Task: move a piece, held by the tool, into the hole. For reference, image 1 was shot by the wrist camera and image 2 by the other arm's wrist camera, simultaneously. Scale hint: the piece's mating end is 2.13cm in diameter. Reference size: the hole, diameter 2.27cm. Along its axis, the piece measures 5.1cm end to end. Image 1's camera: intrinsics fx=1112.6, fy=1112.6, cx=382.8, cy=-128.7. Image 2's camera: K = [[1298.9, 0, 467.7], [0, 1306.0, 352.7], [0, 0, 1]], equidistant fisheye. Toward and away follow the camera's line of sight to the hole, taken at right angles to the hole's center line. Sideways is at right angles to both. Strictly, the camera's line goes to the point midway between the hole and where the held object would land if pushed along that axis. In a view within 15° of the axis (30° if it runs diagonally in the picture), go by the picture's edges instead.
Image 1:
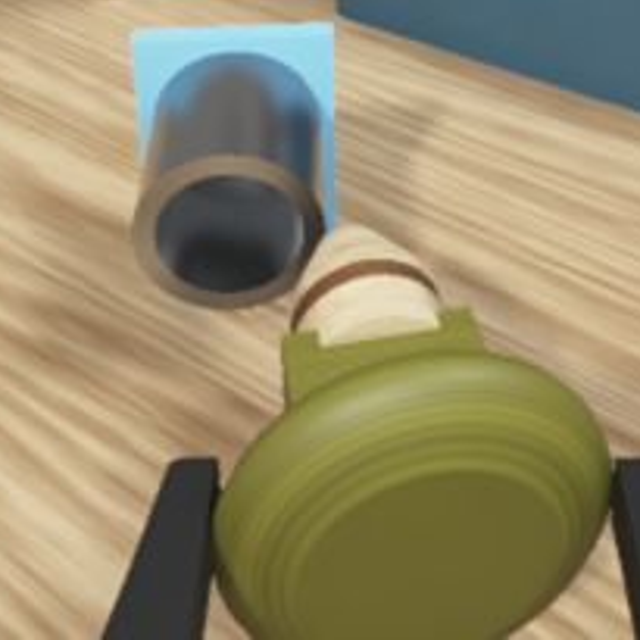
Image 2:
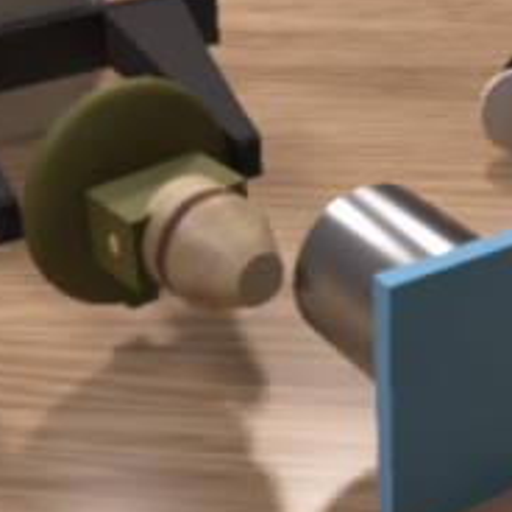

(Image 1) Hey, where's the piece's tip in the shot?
(348,252)

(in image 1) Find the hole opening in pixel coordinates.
(229,235)

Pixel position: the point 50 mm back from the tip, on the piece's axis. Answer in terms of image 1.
(428,562)

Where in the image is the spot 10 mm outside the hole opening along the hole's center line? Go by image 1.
(225,282)

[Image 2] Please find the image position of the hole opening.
(366,263)

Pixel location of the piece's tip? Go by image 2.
(261,280)

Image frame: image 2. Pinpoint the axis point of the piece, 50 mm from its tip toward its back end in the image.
(115,185)

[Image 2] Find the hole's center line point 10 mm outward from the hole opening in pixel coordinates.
(336,240)

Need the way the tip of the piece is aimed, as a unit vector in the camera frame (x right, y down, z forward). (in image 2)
[0.69, 0.41, -0.59]

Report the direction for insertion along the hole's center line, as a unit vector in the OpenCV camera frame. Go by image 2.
[0.59, 0.46, -0.66]

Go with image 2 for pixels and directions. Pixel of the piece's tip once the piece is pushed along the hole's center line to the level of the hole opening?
(276,293)

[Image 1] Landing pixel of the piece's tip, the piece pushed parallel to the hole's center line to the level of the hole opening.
(346,228)

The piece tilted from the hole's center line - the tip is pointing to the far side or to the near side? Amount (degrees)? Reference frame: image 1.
Far side, 0.5 degrees

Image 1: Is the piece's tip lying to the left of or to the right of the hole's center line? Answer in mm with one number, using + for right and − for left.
+18

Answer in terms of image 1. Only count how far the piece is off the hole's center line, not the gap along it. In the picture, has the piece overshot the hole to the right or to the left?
It has overshot to the right.

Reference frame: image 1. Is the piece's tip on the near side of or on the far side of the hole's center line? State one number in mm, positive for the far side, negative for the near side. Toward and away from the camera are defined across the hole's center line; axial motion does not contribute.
-1
